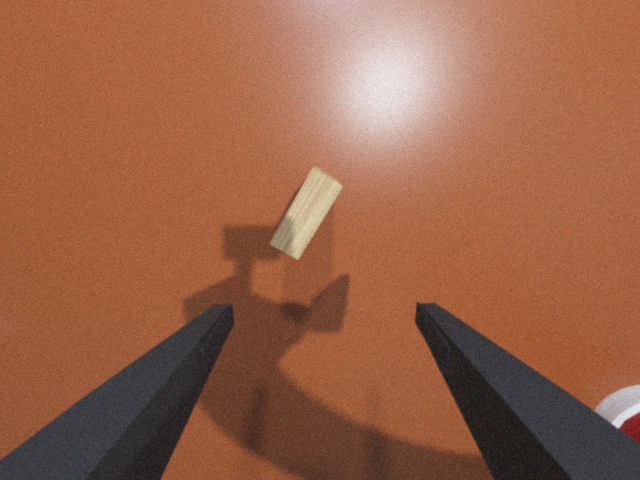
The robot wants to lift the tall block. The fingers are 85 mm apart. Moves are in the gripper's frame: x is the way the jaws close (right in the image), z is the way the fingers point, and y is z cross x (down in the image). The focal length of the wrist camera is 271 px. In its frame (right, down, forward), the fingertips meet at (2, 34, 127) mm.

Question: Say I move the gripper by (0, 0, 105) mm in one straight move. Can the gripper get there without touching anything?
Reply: Yes

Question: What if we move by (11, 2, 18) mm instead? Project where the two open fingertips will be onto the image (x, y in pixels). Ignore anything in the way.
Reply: (264, 299) and (424, 298)

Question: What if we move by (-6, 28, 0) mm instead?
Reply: (227, 364) and (399, 363)
